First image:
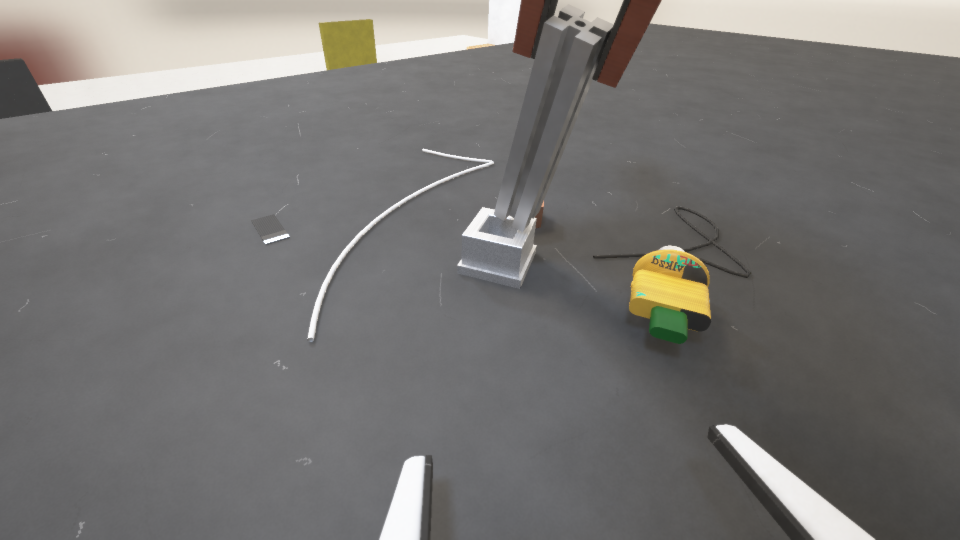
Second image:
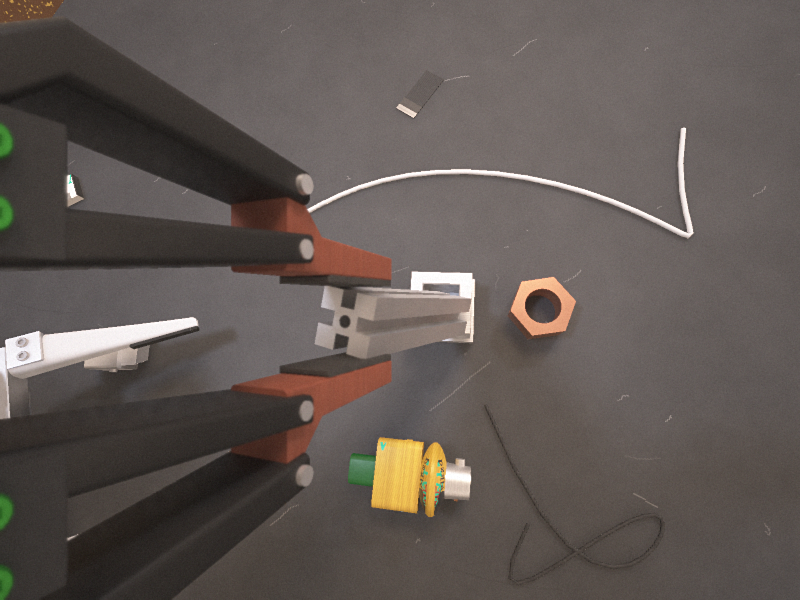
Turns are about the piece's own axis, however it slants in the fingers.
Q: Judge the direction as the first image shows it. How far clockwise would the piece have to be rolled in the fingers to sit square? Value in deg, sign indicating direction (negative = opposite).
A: -12
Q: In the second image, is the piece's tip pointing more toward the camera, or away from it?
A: away
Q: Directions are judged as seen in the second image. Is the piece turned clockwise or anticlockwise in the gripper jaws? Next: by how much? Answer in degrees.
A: 12° clockwise
